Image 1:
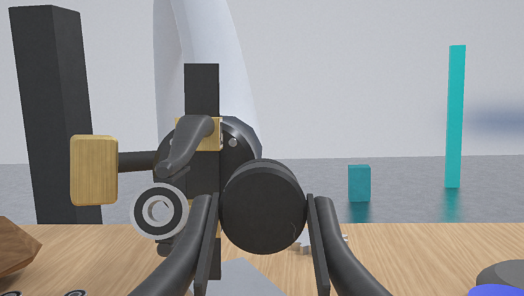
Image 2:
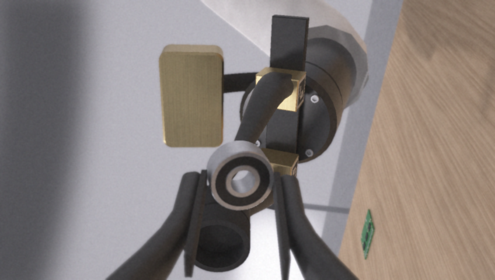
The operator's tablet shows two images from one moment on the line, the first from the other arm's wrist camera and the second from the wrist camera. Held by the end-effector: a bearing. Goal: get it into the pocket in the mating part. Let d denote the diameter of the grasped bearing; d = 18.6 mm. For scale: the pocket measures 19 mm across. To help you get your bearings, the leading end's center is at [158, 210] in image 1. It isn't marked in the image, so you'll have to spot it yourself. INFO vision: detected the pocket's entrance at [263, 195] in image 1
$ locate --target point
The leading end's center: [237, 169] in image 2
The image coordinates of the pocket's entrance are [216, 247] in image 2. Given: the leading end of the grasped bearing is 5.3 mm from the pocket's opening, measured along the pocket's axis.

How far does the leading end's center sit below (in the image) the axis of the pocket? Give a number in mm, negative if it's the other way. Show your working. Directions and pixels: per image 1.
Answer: Leading end at [158, 210], pocket at [263, 195]
Gap along the axis ≈ 5.3 mm
Pushed straight in, it lands at [154, 214]
Its miss has a component of 19.6 px toward the bottom of the picture
Scale that way ≈ 3.14 px/mm
Offset = 19.6 / 3.14 = 6.2 mm
So: 6.2
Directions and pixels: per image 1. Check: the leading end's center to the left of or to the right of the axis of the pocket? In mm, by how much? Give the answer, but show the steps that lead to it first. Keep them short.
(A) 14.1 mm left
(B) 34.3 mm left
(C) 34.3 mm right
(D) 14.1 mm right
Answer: Leading end at [158, 210], pocket at [263, 195]
Gap along the axis ≈ 5.3 mm
Pushed straight in, it lands at [154, 214]
Its miss has a component of 109.1 px to the left
Scale that way ≈ 3.18 px/mm
Offset = 109.1 / 3.18 = 34.3 mm
So: B
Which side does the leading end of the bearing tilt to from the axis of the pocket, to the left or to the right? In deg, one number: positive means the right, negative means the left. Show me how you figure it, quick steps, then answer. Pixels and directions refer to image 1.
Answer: Leading end at [158, 210]
10 mm back along its center line: [163, 211]
If it were straight, that would be at [165, 204]
The difference has a component of 2.1 px to the left
At about 2.85 px/mm, that's 2.1 / 2.85 = 0.7 mm
Its tail end leans asin(0.7 / 10) = 4° that way, so its leading end points to the right
So: 4
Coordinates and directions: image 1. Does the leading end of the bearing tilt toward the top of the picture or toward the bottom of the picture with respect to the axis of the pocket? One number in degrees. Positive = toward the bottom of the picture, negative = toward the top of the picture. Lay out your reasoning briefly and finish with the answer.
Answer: Leading end at [158, 210]
10 mm back along its center line: [163, 211]
If it were straight, that would be at [165, 204]
The difference has a component of 6.6 px toward the bottom of the picture
At about 2.81 px/mm, that's 6.6 / 2.81 = 2.3 mm
Its tail end leans asin(2.3 / 10) = 13° that way, so its leading end points toward the top of the picture
So: -13
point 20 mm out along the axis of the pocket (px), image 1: [263, 184]
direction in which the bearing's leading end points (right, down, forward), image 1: [0.07, -0.16, -0.99]
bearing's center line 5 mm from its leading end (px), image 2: [240, 176]
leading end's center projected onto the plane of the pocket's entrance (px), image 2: [237, 160]
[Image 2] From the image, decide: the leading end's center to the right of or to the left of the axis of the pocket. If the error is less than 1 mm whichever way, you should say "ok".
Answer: right
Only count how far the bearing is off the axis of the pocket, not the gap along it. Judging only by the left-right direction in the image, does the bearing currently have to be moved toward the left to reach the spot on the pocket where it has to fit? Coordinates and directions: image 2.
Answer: Yes
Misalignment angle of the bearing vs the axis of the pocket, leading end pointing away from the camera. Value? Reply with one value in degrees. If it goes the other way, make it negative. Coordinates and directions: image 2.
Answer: 5
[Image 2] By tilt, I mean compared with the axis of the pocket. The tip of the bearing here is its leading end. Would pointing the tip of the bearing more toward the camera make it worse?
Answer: No
